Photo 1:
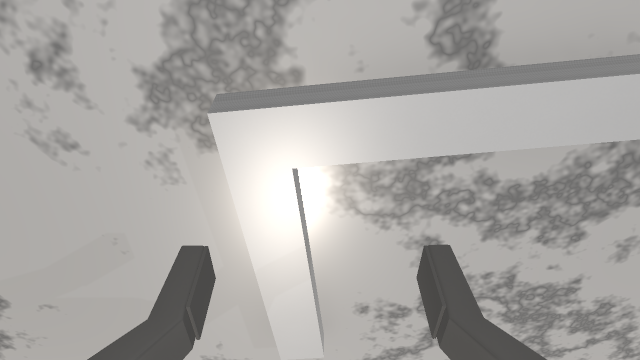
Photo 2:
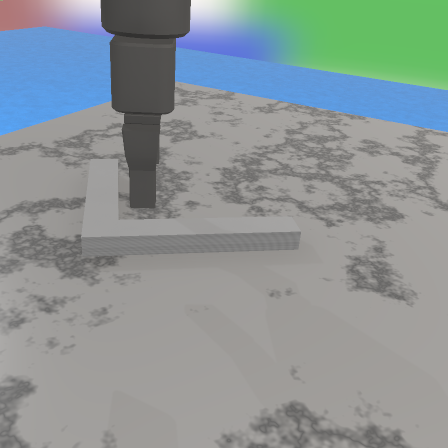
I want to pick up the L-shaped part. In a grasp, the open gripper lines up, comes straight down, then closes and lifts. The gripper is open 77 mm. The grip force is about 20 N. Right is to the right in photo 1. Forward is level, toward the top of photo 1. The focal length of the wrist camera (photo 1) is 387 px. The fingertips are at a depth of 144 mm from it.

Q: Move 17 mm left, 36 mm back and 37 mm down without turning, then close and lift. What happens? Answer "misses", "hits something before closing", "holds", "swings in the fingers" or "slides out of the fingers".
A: holds
